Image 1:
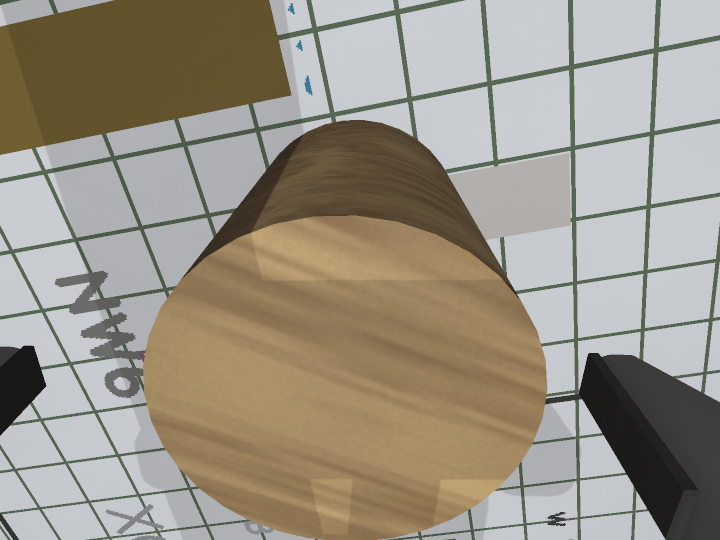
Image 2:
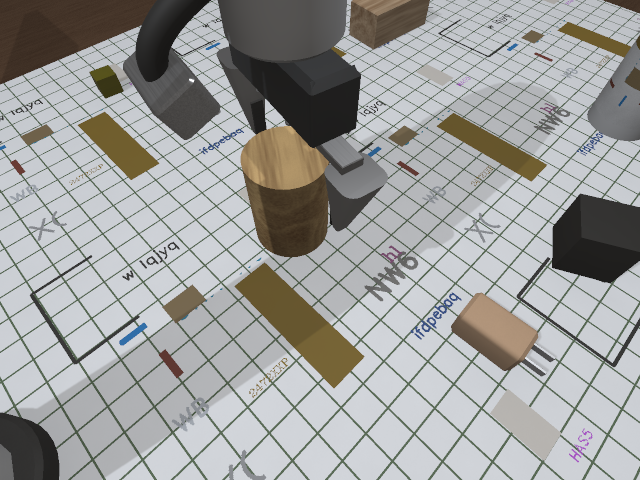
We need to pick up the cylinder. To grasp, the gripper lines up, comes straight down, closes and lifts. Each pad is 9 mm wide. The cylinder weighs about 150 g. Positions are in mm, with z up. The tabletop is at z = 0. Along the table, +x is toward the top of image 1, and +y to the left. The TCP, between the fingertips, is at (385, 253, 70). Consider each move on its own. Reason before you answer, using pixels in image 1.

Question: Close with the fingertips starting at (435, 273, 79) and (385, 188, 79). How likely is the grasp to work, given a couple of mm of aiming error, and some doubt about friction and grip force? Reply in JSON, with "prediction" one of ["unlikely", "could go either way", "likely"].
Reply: Open fingertips: (126, 80) and (705, 404)
Their height above the table: 79 mm
Way in: clear.
The fingers overlap it by 5 mm from their tips.
They meet a corner or a slope.
That's too steep for friction to hold.
Answer: {"prediction": "unlikely"}

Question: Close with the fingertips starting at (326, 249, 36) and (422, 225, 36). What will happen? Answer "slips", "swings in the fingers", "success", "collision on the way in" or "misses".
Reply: Open fingertips: (345, 467) and (451, 131)
Their height above the table: 36 mm
Way in: clear.
The fingers overlap it by 48 mm from their tips.
Width at the pads: 57 mm
Once gripped, the pads press on it about 20° from head-on.
Weight: about 150 g
Center of mass: (352, 284), 12 mm horizontally from the middle of where it's gripped
The pads can hold that.
Answer: success

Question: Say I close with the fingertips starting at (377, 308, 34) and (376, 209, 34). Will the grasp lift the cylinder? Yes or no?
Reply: Open fingertips: (113, 308) and (502, 313)
Their height above the table: 34 mm
Way in: clear.
The fingers overlap it by 50 mm from their tips.
Width at the pads: 57 mm
Once gripped, the pads press on it about 20° from head-on.
Weight: about 150 g
Center of mass: (352, 284), 12 mm horizontally from the middle of where it's gripped
The pads can hold that.
Answer: Yes
